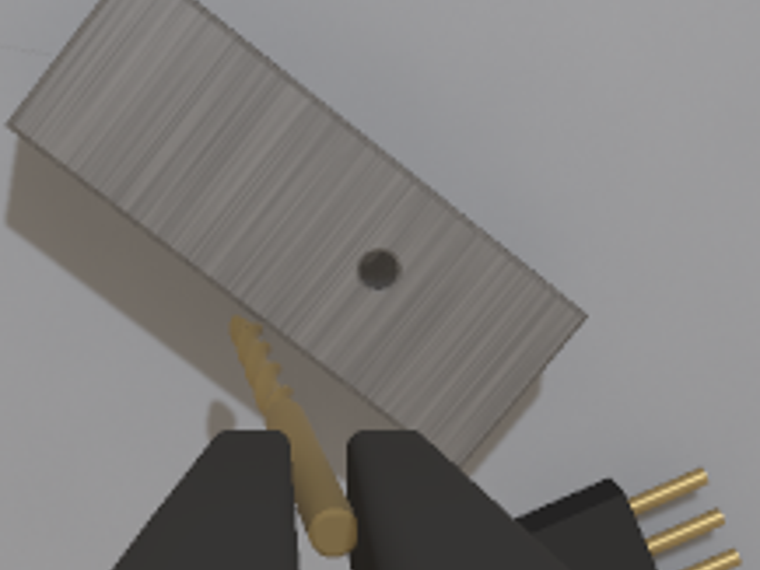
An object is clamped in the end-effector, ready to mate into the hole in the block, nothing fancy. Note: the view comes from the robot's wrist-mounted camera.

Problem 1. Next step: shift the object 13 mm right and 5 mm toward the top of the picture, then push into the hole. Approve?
Not yet. Tilt the object's tail end 3 degrees left, pivoting on its leading end. Then make that move, and slide it straight in.
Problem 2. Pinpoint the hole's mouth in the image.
[379, 271]
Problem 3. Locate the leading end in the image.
[244, 327]
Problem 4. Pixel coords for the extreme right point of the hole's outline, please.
[398, 270]
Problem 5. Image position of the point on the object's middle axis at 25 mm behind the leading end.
[272, 390]
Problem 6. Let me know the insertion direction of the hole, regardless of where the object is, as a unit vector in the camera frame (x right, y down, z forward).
[-0.04, -0.20, 0.98]
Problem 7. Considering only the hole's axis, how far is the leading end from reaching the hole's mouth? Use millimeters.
Hard to tell from nearly end-on: about 0 to 14 mm. A side view would help.
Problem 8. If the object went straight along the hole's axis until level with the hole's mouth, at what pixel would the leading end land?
[244, 326]
